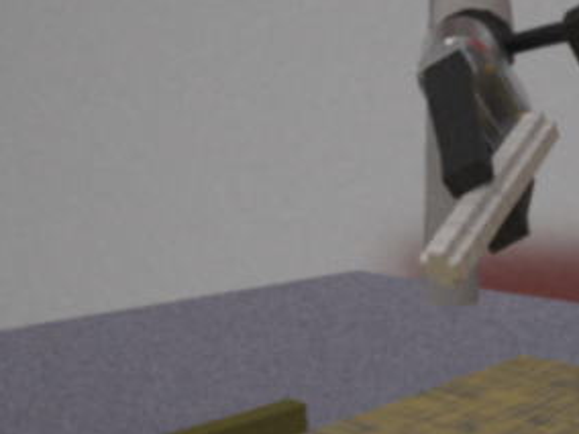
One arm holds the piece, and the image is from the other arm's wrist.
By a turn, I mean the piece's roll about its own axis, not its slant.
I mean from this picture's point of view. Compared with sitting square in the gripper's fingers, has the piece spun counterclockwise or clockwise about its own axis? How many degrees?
clockwise, 16.2°
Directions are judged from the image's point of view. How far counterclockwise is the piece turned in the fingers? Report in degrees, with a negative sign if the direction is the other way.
-16.2
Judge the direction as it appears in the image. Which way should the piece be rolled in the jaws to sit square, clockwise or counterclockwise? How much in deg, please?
counterclockwise, 16.2°
